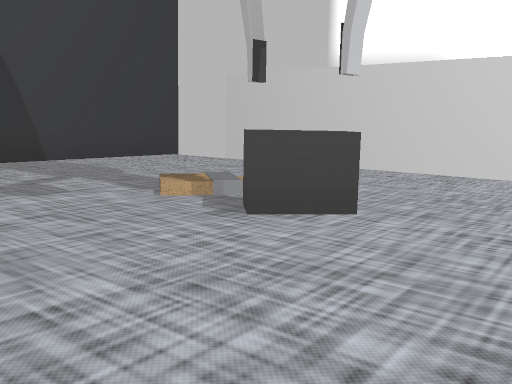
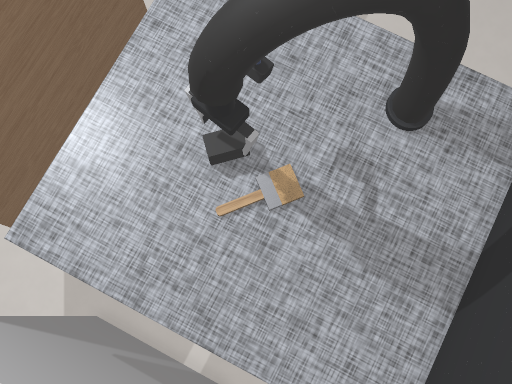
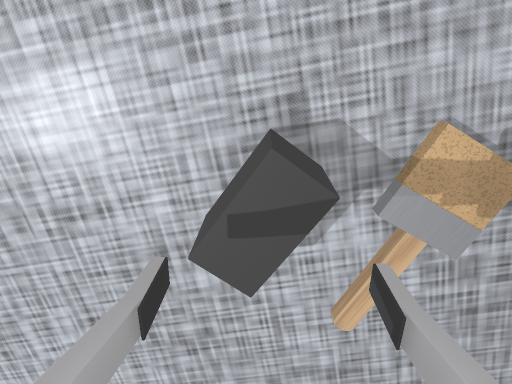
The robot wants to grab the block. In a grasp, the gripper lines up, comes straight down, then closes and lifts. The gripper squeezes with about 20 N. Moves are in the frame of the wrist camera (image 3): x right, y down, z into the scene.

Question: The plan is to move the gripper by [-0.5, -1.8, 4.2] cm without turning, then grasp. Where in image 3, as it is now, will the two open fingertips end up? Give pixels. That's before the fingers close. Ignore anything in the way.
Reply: [180, 219] and [335, 224]

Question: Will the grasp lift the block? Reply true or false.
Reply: true
